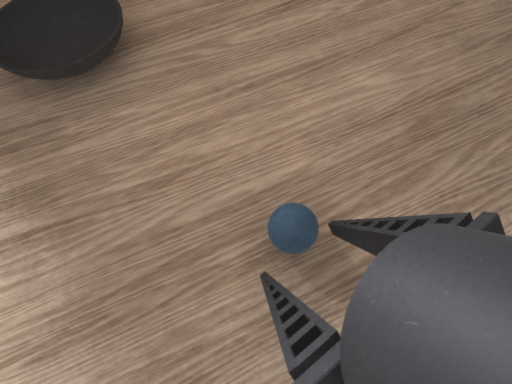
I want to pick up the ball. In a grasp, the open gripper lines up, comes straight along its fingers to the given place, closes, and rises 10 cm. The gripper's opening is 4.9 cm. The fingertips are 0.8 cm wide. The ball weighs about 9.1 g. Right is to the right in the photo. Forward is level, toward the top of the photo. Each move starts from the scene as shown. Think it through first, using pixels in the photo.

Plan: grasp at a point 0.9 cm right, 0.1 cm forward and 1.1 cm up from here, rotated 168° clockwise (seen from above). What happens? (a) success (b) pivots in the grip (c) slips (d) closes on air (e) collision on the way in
Open fingertips: (292, 279) and (343, 216)
Their height above the table: 1.9 cm
Way in: clear.
The fingers overlap it by 1.5 cm from their tips.
They meet a corner or a slope.
That's too steep for friction to hold.
Answer: c

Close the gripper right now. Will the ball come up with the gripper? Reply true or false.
Open fingertips: (268, 276) and (330, 229)
Their height above the table: 0.8 cm
Way in: clear.
The fingers overlap it by 0.9 cm from their tips.
They only catch its edge, so the first finger pushes it aside.
Answer: false

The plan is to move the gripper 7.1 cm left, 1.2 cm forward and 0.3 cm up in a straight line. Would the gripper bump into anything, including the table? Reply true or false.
Path of the gripper's tip: (300, 252) to (185, 232)
Height above the table: 0.8 cm to 1.0 cm
After 0.9 cm, a finger hits the ball at (314, 222).
Answer: true

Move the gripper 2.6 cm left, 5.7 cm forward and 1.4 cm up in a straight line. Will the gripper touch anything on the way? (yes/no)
Path of the gripper's tip: (300, 252) to (258, 160)
Height above the table: 0.8 cm to 2.2 cm
Nothing is in the way.
Answer: no

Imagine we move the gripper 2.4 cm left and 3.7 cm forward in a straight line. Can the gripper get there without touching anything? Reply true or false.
Path of the gripper's tip: (300, 252) to (260, 196)
Height above the table: 0.8 cm to 0.8 cm
Nothing is in the way.
Answer: true
